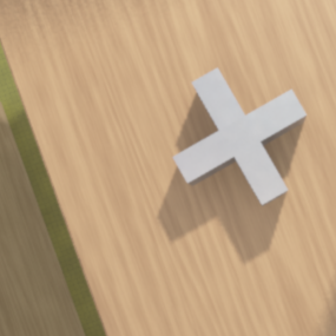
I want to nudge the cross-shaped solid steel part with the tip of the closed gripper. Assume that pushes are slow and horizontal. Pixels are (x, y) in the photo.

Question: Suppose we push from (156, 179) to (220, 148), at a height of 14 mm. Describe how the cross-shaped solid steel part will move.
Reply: It slides along with almost no turn.
